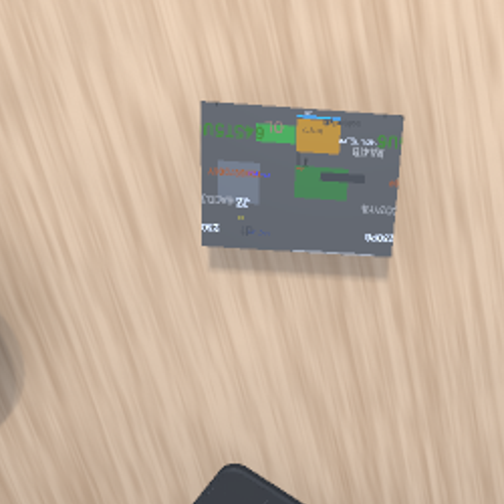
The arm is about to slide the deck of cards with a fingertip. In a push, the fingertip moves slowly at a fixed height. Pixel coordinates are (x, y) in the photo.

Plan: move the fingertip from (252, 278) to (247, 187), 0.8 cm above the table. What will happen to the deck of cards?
It slides, and turns clockwise by about 30° (seen from above).
